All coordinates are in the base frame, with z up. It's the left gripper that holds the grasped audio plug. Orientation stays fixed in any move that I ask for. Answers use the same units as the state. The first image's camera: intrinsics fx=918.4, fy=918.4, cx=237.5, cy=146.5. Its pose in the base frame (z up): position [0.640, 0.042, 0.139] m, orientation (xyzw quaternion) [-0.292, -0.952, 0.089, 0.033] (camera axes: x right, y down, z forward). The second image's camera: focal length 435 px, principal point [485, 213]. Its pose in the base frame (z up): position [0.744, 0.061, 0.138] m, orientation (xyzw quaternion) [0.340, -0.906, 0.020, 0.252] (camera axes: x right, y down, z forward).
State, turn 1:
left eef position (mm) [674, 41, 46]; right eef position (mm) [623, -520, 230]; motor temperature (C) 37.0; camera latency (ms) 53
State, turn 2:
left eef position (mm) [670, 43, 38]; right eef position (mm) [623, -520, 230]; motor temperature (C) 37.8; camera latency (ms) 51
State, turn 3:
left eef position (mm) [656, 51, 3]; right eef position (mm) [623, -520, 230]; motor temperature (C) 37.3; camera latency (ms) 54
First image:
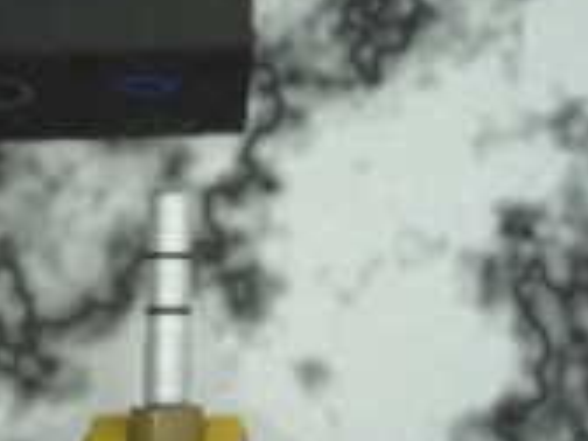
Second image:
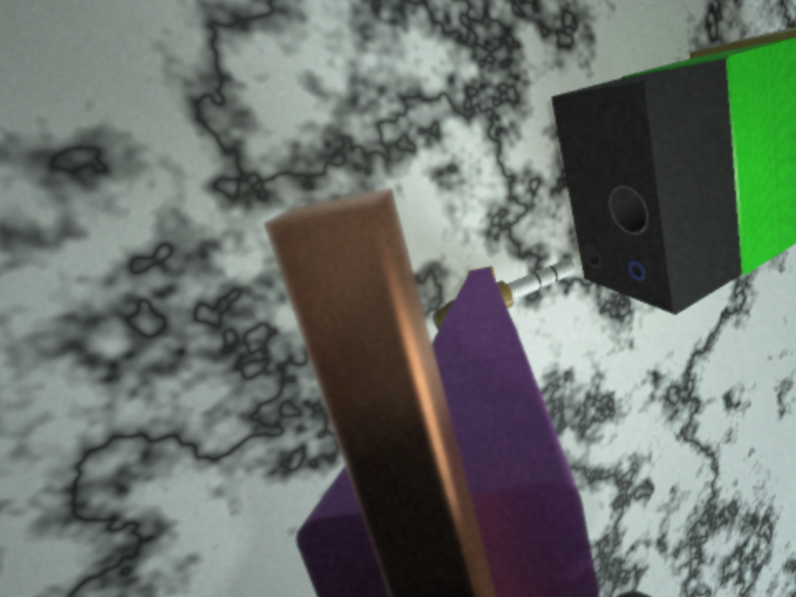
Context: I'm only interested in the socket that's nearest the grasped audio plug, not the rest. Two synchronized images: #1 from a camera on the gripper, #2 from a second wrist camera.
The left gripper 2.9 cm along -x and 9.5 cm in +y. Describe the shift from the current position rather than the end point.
[-29, 95, 0]
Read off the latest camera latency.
54 ms
